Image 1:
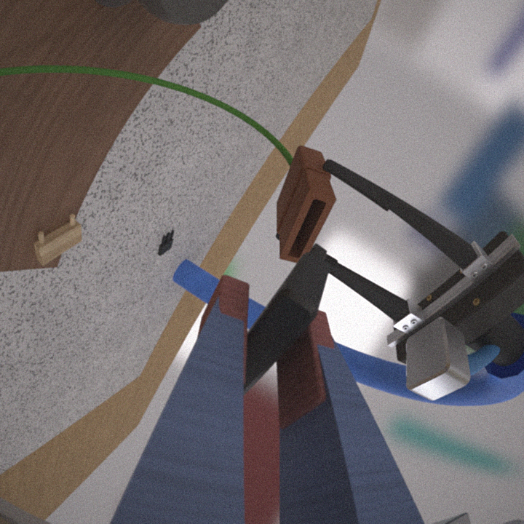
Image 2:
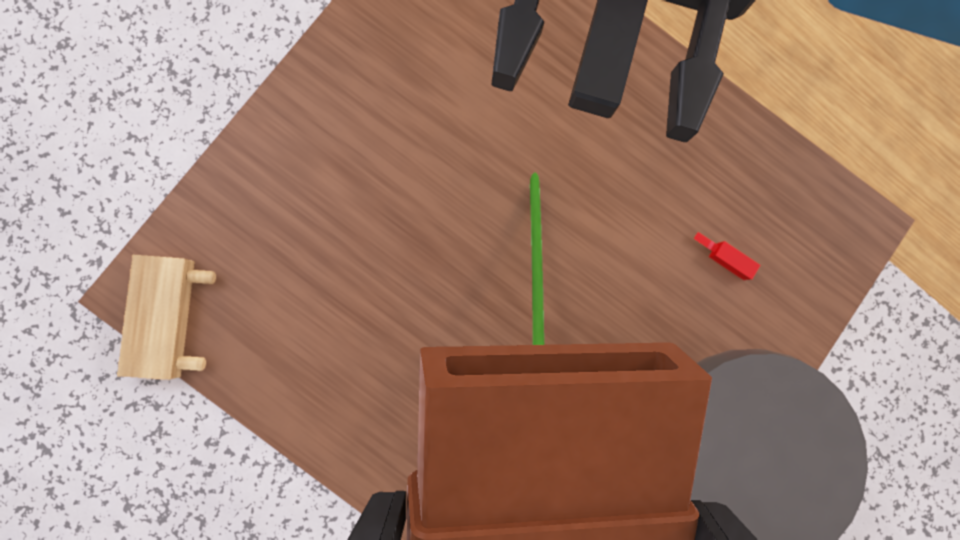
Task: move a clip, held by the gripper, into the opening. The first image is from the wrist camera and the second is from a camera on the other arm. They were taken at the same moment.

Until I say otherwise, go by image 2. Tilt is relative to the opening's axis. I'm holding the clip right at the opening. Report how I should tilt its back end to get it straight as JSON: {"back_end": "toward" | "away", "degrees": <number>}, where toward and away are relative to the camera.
{"back_end": "toward", "degrees": 27}
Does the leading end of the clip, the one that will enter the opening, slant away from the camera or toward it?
toward
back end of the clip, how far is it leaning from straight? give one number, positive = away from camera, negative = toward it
+27°
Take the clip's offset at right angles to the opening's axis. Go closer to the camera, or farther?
Closer.
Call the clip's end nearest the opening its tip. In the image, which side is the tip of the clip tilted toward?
Left
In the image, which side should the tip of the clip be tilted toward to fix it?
Right
